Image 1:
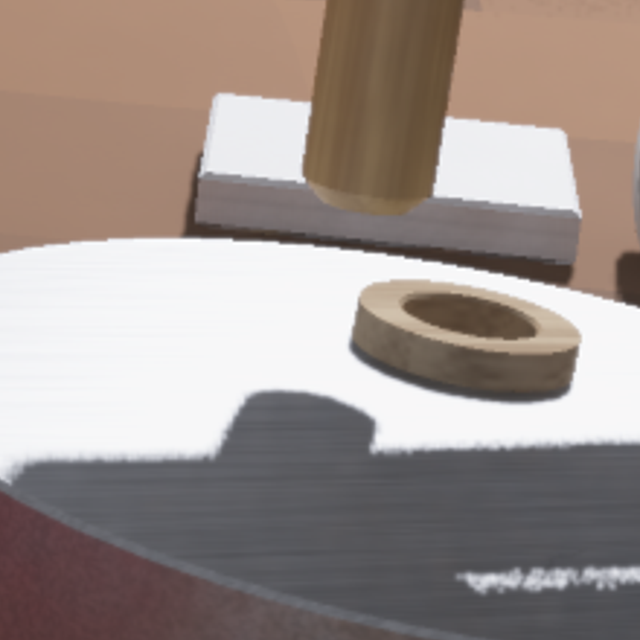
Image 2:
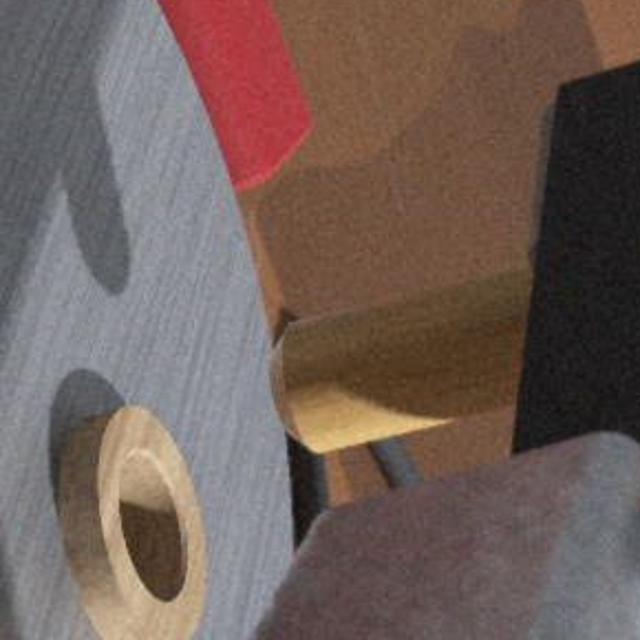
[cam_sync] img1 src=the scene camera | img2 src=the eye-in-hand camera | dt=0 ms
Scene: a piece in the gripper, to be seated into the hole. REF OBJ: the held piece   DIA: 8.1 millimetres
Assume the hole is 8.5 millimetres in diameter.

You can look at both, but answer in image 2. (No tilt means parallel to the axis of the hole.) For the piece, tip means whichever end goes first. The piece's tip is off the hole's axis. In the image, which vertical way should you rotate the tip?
Down
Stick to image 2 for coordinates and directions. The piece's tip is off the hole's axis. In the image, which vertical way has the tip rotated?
Up
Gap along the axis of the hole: 7.0 mm
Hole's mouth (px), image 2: x=154, y=524
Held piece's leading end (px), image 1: x=364, y=203
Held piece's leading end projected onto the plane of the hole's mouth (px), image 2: x=181, y=420
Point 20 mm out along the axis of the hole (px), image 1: x=532, y=4
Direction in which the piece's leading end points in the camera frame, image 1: [-0.15, 0.97, 0.20]
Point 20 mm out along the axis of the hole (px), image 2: x=470, y=438
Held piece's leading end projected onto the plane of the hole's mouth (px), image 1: x=343, y=314
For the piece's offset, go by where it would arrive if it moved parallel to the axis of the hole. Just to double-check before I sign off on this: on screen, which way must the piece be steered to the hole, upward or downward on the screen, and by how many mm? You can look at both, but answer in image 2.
Downward, 5.5 mm
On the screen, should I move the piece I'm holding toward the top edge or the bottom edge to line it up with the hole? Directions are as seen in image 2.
bottom
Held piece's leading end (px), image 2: x=286, y=392
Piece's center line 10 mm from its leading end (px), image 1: x=389, y=41
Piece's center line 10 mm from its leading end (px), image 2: x=439, y=354
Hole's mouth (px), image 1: x=470, y=315
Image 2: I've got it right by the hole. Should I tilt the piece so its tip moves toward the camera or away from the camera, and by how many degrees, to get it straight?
Tip away from the camera, 2°
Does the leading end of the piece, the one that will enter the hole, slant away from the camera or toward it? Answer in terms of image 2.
toward
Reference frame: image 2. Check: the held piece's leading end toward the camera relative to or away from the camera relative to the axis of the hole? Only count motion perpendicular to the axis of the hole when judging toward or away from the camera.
Away
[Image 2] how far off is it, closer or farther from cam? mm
farther, 7.5 mm
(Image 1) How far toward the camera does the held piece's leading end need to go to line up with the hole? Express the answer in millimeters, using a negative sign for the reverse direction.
-5.3
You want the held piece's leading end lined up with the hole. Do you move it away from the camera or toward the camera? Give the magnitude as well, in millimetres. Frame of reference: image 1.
5.3 mm away
